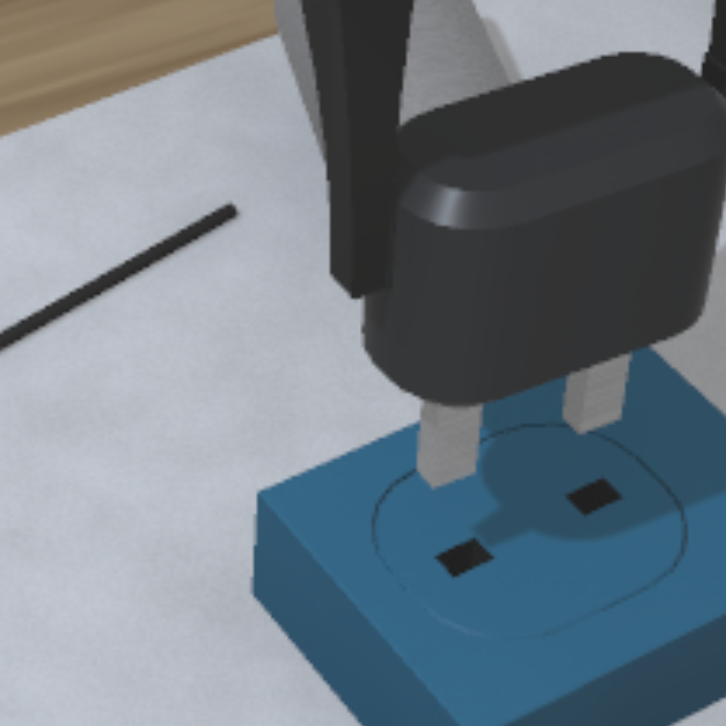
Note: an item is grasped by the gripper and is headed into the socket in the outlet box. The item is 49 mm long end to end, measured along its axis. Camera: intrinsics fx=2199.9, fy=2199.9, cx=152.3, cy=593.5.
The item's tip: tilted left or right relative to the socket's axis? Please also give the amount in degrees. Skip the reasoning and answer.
Right, 3 deg
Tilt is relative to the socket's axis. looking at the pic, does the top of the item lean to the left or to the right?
left
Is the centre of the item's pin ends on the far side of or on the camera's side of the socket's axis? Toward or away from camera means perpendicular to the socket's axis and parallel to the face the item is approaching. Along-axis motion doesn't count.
Camera's side
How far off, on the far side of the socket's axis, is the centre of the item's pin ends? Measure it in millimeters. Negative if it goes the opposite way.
-4
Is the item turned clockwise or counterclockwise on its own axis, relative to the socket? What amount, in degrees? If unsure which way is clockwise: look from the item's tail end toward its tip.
Clockwise, 5 deg
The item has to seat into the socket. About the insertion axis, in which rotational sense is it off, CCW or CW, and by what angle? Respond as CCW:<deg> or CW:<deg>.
CW:5
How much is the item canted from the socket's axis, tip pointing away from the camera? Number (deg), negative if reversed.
-3
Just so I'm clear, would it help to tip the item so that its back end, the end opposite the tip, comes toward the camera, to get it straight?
Yes
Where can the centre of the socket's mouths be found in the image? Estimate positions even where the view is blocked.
x=529, y=526
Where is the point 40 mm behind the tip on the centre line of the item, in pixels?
x=550, y=189
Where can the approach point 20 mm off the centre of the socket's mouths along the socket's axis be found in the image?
x=550, y=421
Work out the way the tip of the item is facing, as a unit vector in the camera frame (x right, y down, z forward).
[0.03, 0.70, 0.71]
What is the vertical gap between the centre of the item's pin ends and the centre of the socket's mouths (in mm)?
19 mm
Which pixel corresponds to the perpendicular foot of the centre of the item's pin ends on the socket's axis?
x=548, y=427
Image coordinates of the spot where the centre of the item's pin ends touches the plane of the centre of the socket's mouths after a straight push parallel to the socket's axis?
x=501, y=545
